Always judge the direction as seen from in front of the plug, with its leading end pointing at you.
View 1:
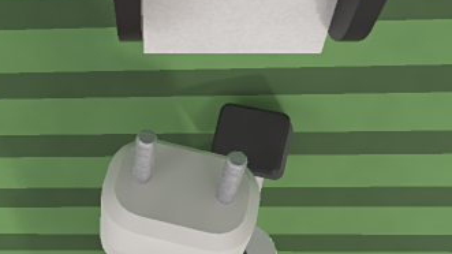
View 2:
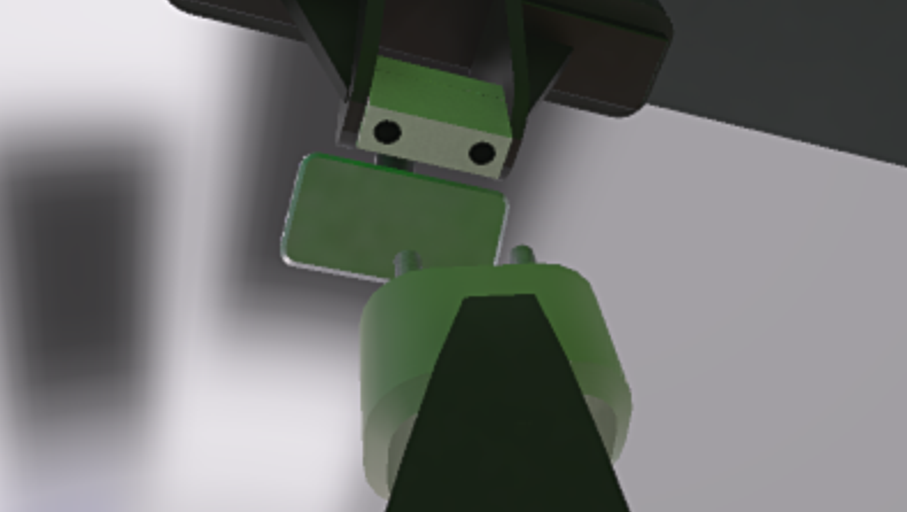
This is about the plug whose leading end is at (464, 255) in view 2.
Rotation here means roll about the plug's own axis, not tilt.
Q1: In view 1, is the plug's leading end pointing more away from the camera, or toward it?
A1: Toward
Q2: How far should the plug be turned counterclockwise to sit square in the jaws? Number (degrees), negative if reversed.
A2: -6
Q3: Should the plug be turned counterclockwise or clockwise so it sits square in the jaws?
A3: Clockwise
